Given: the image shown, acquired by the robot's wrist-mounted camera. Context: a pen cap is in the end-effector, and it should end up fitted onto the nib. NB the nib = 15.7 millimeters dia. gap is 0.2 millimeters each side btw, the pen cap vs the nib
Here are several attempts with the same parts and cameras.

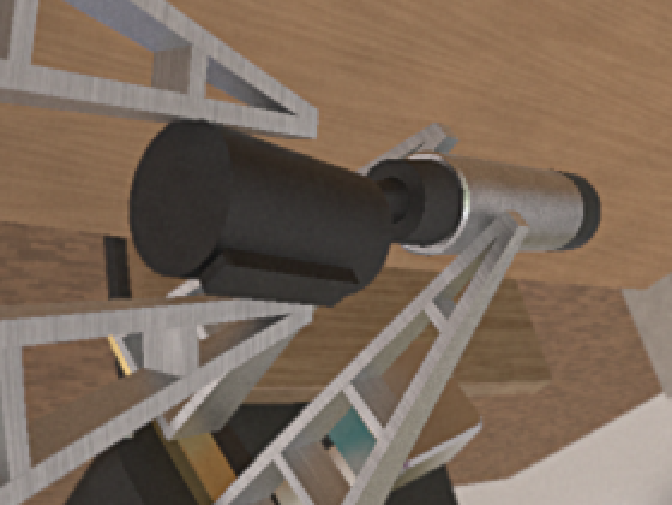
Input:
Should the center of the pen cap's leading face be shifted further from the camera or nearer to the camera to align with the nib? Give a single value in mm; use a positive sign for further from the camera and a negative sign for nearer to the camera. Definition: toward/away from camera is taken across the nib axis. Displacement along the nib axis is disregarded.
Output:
+4.6
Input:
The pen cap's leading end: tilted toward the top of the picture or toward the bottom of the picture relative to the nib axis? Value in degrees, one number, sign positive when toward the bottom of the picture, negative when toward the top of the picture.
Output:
+7.5
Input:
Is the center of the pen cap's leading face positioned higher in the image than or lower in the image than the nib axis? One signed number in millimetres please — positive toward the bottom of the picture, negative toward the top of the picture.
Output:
+5.4
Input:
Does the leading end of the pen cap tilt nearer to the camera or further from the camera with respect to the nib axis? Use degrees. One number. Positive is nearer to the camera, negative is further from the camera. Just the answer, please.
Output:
-2.6

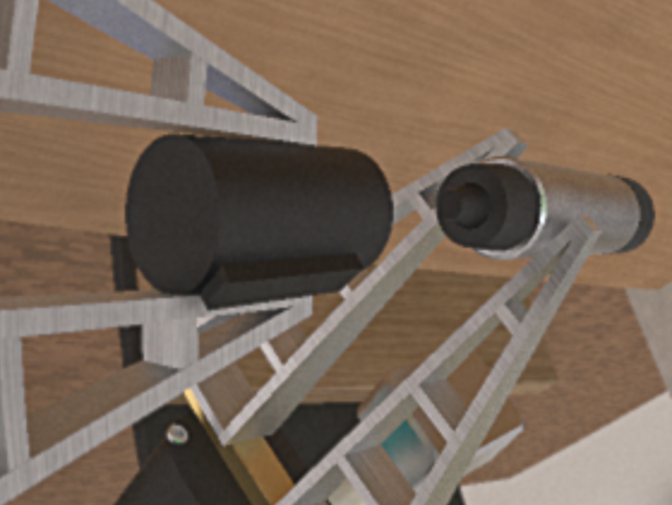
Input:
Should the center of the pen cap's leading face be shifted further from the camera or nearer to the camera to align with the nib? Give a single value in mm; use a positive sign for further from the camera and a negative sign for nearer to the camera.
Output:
-5.9
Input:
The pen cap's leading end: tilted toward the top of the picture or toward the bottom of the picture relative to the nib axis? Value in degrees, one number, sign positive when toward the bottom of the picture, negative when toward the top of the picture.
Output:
-2.2
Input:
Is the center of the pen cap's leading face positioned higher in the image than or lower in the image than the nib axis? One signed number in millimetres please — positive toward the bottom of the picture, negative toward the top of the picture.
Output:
+1.8
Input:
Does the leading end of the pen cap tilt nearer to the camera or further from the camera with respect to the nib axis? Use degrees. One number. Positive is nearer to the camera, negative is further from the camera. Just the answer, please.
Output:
0.0

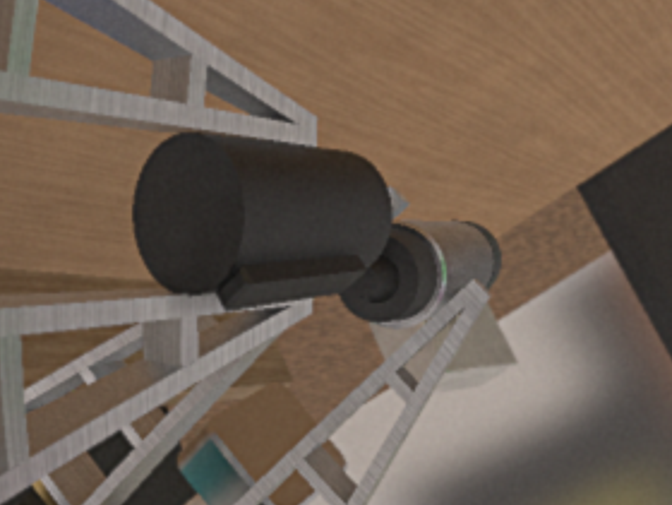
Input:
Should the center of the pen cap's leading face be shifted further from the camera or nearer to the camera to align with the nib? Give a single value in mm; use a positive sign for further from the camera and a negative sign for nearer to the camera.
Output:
-1.1
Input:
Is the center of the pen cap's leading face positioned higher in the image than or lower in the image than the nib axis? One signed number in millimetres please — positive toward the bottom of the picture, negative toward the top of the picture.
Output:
-10.2
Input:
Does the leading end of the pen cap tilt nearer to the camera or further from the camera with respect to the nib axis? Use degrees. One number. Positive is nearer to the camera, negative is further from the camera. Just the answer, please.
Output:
+13.6

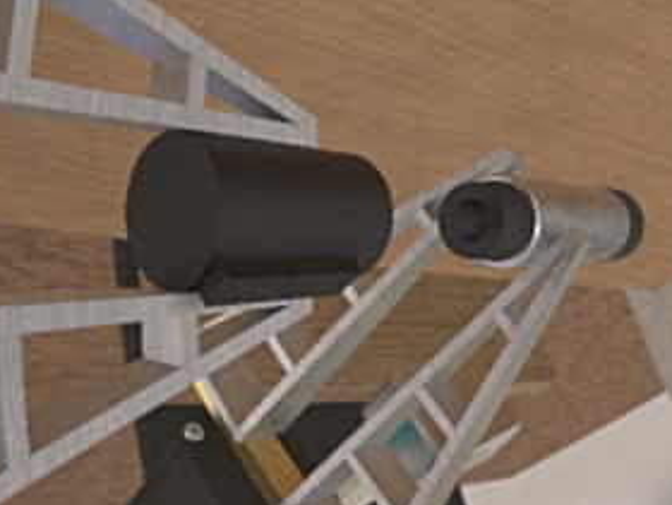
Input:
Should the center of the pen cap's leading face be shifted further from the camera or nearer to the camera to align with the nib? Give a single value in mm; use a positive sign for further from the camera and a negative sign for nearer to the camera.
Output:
0.0
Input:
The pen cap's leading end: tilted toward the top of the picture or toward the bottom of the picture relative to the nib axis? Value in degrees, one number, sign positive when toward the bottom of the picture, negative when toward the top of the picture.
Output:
0.0
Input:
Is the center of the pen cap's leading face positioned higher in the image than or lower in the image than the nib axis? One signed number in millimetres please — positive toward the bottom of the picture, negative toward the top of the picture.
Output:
0.0
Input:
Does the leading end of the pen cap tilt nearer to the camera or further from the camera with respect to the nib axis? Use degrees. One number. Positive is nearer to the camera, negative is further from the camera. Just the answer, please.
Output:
0.0

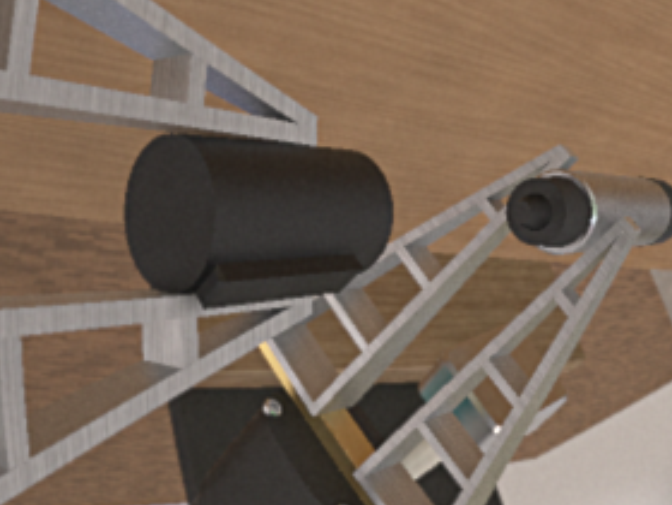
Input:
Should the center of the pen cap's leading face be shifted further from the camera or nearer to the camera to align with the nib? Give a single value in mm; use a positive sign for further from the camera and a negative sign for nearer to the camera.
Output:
-0.2
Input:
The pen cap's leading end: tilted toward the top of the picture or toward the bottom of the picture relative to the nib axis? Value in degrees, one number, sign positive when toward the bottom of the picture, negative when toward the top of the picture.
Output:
0.0
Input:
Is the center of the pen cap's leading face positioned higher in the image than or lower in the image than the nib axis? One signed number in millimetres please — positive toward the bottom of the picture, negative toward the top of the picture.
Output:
0.0
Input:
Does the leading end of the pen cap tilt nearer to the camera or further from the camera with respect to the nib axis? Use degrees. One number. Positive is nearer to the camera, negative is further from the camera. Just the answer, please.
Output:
-0.3
